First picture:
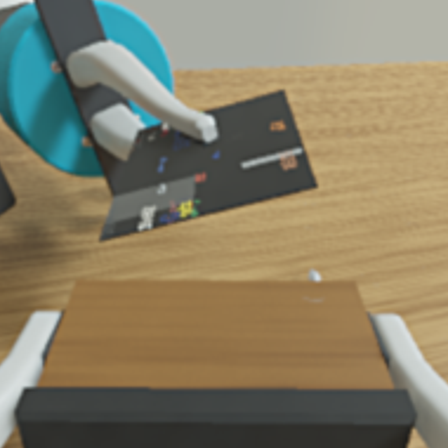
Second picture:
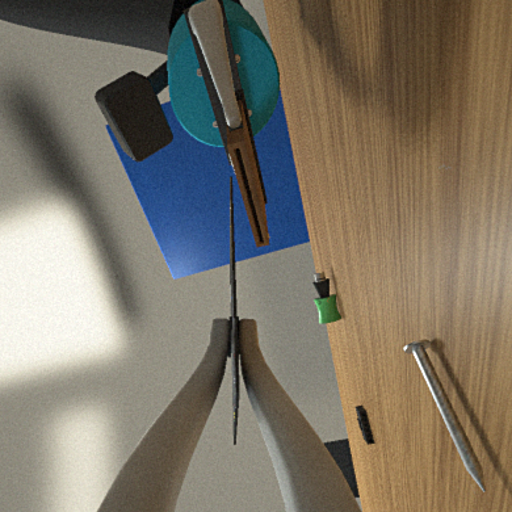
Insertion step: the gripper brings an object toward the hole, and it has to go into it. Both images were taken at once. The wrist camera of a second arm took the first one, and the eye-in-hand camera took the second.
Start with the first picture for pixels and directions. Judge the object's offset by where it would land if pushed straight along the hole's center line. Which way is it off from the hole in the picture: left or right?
Left
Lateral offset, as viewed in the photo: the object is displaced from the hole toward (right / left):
Left
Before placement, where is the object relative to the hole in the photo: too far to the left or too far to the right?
It's too far to the left.
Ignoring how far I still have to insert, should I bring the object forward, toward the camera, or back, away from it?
I should bring it back.
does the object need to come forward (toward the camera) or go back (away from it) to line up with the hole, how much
back, 9.9 mm
